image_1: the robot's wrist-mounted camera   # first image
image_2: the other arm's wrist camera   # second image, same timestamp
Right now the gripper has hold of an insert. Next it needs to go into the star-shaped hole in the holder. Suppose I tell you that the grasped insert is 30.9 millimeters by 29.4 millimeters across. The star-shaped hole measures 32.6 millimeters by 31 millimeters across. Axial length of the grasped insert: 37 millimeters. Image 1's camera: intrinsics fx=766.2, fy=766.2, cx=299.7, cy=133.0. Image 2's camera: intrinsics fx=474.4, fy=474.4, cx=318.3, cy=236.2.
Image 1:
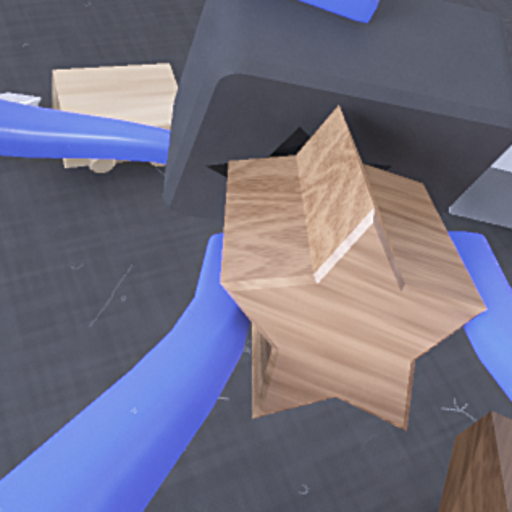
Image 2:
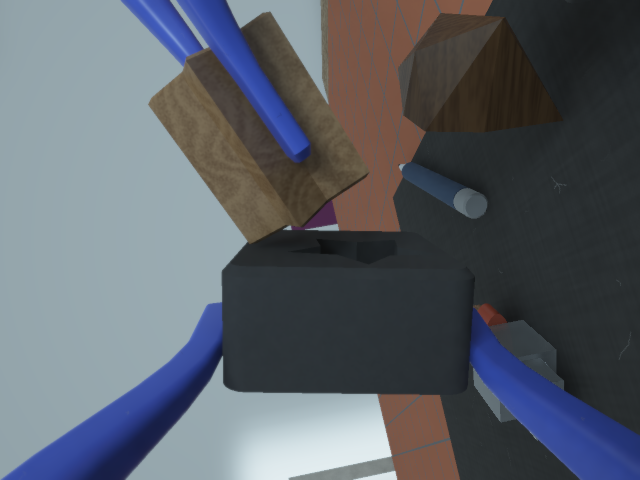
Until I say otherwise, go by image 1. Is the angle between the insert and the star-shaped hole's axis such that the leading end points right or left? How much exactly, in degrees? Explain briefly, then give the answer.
Leading end at [321, 199]
30 mm back along its center line: [342, 303]
If it were straight, that would be at [325, 389]
The difference has a component of 15.8 px right
At about 7.68 px/mm, that's 15.8 / 7.68 = 2.1 mm
Its tail end leans asin(2.1 / 30) = 4° that way, so its leading end points left
Answer: Left, 4 degrees
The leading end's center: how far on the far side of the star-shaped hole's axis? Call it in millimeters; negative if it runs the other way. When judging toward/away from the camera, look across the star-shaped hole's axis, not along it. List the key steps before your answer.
Image 1: leading end at [321, 199], star-shaped hole at [299, 181]
Image 2: leading end at [311, 205], star-shaped hole at [360, 248]
Let g be the gap along the axis, d the offset away from image 1's camera, and s the offset to the right in image 1
s ≈ 3.8 mm
In image 1 it looks 2.8 mm out along the axis: 0.85 g + 0.52 d - 0.01 s = 2.8
In image 2 it looks -11.1 mm across the axis (right is positive): 0.91 d - 0.42 s = -11.1
Solving: g = 9.7 mm, d = -10.4 mm
Answer: -10.4
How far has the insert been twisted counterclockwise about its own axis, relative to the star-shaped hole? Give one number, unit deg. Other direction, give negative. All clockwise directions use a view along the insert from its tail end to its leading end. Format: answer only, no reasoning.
-9
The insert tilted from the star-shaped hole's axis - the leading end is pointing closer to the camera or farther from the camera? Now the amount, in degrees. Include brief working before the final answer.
If it were straight, the insert would be seen about 60° from end-on
It's seen about 26° from end-on
Its tail end leans 60 - 26 = 34° closer to the camera, so its leading end points farther from the camera
Answer: Farther, 34 degrees
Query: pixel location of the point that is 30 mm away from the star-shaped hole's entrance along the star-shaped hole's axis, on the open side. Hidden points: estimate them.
[298, 346]
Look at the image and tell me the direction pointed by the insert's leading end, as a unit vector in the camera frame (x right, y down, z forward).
[-0.06, -0.35, 0.94]
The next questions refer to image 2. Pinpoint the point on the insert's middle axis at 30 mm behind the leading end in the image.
[232, 87]
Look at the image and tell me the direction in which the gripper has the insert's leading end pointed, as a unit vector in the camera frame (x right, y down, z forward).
[0.55, 0.80, 0.25]
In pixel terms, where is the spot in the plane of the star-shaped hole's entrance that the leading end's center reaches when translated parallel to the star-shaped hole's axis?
[311, 247]
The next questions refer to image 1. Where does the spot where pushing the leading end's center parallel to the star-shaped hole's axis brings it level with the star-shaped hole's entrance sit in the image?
[320, 149]
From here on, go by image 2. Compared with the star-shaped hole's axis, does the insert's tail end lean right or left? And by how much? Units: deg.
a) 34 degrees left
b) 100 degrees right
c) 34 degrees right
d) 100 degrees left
a
